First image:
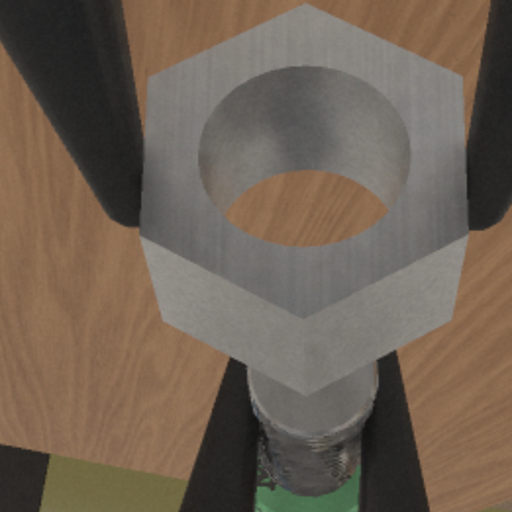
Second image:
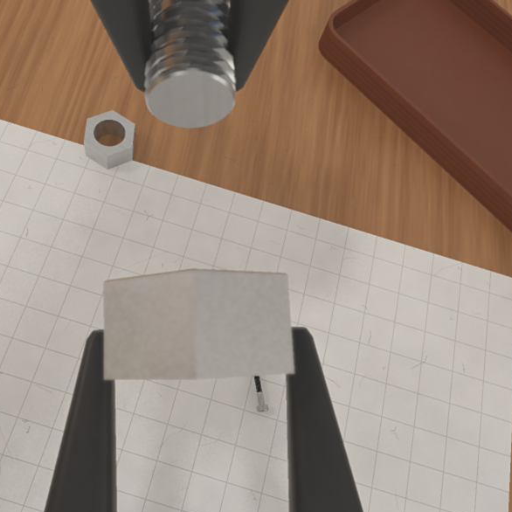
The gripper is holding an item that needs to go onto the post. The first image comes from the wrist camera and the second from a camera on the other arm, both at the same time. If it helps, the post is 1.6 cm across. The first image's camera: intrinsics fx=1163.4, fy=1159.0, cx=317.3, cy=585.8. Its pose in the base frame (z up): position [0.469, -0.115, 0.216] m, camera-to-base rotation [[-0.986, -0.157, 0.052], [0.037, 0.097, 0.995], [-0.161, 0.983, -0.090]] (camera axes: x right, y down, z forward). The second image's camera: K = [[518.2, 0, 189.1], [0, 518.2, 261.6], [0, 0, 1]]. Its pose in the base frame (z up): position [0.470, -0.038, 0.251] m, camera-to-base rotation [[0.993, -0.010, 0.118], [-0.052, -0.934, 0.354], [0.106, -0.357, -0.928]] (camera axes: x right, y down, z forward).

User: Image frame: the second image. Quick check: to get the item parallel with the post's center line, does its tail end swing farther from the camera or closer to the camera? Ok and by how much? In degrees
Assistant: closer, 10°

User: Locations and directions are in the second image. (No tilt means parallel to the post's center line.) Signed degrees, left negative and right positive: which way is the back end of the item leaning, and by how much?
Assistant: +2°

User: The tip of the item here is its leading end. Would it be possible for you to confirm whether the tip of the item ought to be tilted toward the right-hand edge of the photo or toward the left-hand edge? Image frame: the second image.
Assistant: It ought to be tilted toward the right-hand edge.

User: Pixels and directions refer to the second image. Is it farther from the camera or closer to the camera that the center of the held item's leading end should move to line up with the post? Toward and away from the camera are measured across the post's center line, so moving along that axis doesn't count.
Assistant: closer

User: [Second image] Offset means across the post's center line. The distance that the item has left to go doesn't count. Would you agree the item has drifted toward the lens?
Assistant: No

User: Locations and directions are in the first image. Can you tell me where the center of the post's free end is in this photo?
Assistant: [312, 371]

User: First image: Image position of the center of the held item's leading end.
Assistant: [307, 249]

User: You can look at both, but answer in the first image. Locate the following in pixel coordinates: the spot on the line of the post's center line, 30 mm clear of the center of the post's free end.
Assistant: [315, 275]

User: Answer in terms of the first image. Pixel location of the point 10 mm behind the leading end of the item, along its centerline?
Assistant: [305, 181]

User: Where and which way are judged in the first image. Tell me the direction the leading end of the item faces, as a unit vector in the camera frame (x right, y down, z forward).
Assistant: [0.01, 0.28, 0.96]

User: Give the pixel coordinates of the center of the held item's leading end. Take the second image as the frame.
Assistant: [196, 283]

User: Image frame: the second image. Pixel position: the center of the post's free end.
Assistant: [190, 103]

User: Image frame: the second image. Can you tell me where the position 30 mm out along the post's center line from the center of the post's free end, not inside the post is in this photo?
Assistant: [191, 269]

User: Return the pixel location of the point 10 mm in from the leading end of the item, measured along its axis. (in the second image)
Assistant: [199, 349]

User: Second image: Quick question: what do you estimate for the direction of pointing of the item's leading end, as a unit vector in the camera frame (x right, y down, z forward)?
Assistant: [-0.03, -0.99, 0.17]

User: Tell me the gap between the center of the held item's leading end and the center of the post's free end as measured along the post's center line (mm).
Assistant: 32 mm

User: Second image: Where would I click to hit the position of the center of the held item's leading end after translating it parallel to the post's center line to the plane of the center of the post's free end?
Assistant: [195, 109]

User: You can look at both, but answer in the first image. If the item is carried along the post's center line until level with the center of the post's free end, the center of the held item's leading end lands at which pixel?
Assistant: [306, 356]

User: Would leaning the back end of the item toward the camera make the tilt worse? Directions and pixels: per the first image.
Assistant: No

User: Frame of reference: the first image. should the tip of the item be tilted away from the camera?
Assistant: yes
